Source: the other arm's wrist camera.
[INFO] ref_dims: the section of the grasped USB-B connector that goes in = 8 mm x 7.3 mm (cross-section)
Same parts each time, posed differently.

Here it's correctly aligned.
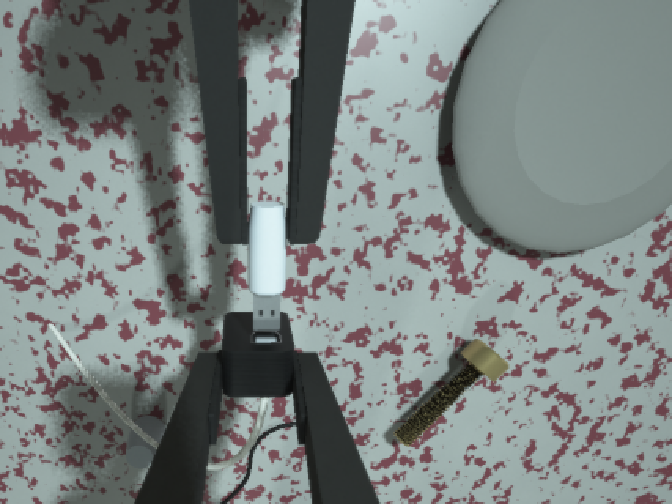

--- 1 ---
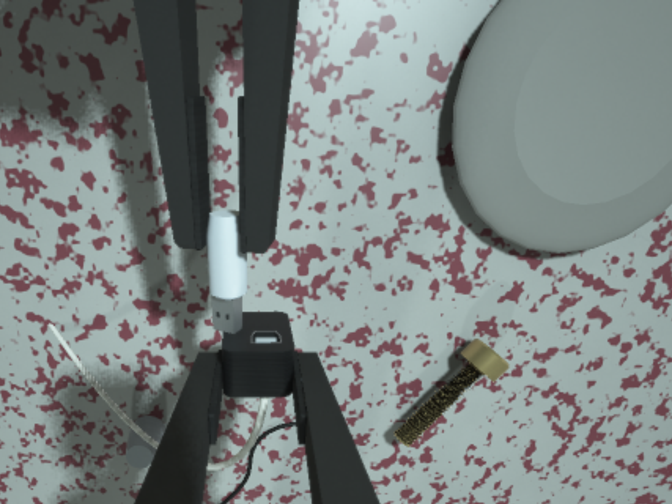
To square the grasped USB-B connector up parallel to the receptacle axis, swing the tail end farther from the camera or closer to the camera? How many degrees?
0 deg
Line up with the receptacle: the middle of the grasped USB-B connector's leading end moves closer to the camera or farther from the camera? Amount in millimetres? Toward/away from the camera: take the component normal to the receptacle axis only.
closer, 6.4 mm

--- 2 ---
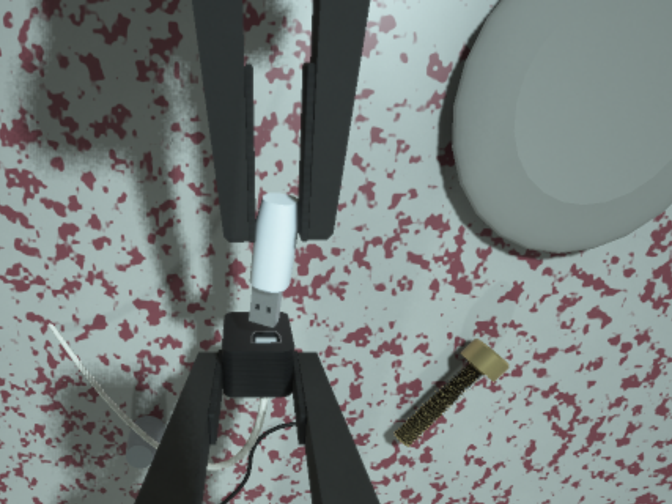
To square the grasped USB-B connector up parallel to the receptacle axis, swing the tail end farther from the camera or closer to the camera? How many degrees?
farther, 7 deg
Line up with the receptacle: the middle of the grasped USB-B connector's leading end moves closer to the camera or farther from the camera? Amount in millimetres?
farther, 2.1 mm

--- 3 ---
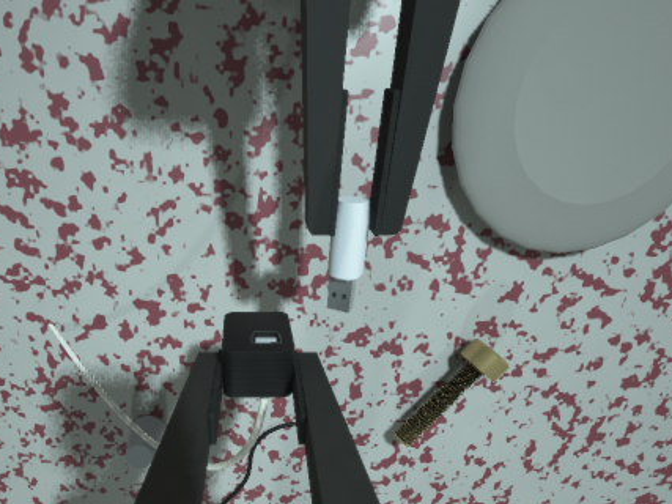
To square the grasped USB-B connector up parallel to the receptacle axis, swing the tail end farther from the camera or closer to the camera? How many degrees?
farther, 3 deg
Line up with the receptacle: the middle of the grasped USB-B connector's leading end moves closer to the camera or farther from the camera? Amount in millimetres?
closer, 22.9 mm
